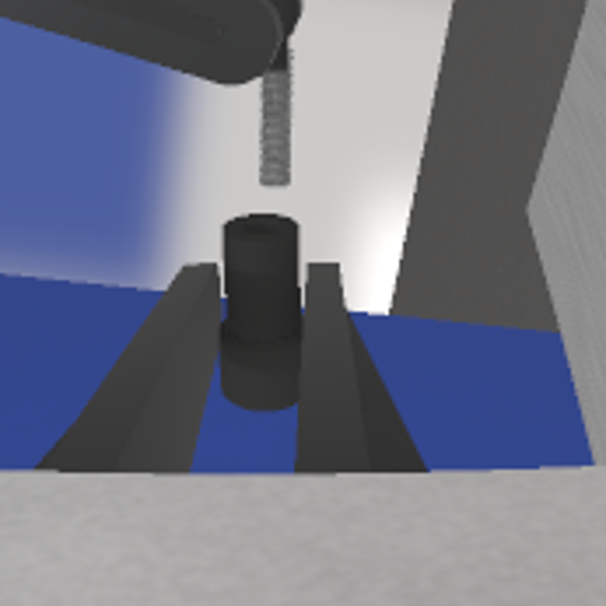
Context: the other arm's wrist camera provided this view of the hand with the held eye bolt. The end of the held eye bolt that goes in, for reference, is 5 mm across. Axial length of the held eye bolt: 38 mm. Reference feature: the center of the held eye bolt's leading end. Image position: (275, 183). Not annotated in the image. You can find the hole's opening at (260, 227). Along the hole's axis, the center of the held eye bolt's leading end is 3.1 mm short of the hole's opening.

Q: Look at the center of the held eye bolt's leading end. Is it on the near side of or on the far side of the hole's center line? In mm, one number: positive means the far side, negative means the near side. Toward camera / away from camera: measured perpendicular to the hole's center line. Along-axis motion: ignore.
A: 10
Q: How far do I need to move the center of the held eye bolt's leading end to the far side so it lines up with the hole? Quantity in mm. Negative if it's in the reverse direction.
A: -10
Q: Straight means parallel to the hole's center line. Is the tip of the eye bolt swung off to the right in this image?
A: No.
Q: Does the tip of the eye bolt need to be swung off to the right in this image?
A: Yes.
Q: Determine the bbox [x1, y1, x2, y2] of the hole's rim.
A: [241, 220, 279, 234]
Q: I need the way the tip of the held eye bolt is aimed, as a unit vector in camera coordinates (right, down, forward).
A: [-0.03, 0.90, 0.43]
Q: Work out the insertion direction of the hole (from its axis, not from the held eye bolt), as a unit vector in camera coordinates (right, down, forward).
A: [0.00, 0.89, 0.45]
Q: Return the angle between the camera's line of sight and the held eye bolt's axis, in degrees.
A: 72
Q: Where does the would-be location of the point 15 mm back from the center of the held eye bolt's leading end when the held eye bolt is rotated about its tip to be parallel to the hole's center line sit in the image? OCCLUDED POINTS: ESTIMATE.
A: (273, 90)
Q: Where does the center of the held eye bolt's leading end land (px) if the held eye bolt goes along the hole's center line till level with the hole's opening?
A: (275, 202)
